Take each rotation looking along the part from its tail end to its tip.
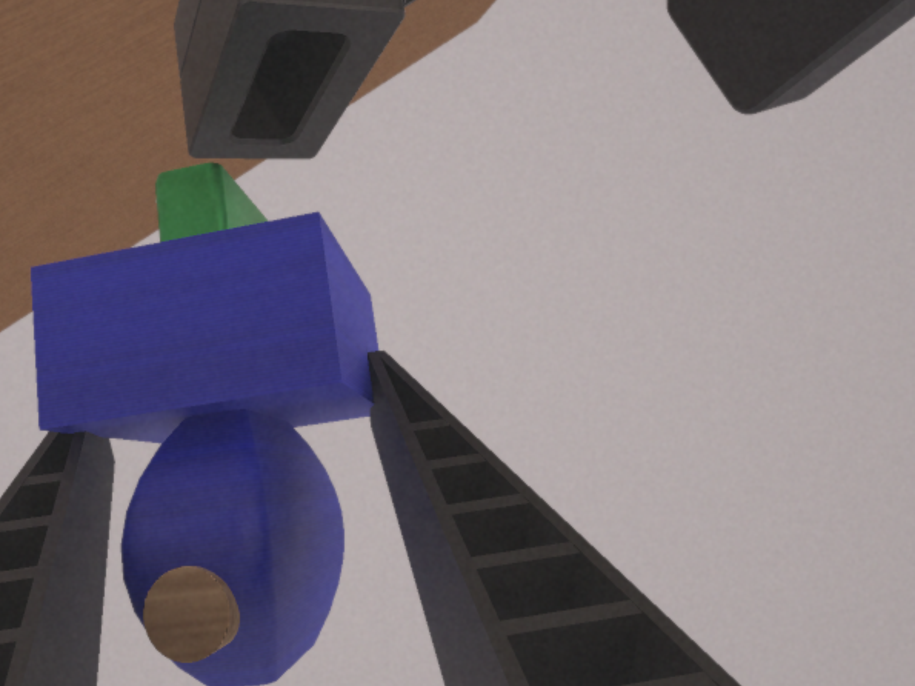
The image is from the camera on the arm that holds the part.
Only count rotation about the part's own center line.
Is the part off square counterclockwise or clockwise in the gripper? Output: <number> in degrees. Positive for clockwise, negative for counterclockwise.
-15

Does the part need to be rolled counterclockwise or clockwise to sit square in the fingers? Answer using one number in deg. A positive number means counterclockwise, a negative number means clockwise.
-15

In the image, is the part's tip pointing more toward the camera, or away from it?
away
